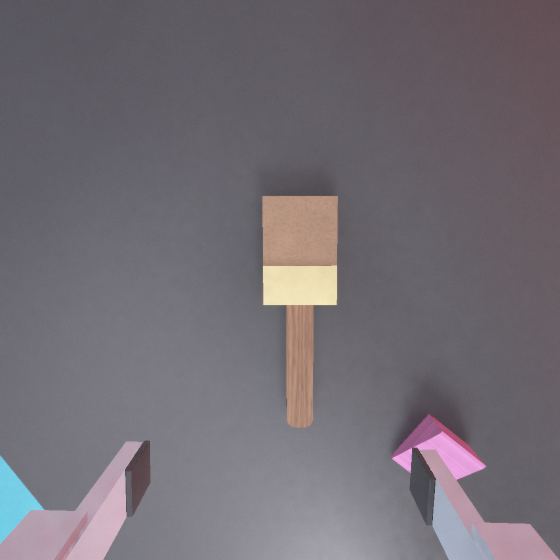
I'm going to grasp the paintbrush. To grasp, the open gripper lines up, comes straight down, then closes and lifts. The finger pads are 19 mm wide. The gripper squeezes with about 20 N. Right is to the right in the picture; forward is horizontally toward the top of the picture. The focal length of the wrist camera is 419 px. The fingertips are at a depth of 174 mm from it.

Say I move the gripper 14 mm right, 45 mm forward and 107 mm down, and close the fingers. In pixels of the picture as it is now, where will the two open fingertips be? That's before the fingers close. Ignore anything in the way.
[221, 306] and [386, 310]

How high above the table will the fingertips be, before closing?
16 mm

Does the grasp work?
No.
